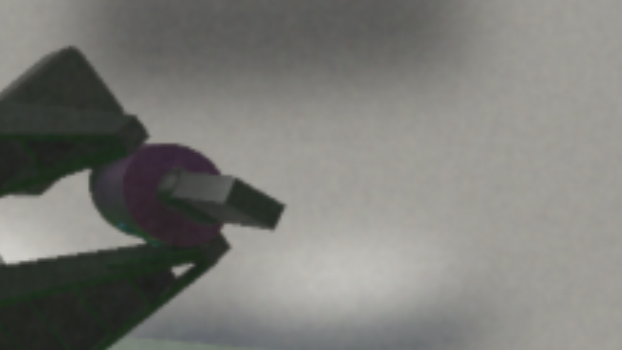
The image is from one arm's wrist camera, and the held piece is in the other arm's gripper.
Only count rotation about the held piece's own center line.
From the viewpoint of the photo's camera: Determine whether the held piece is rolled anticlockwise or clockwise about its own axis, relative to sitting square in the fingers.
anticlockwise
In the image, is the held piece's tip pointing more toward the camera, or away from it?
toward
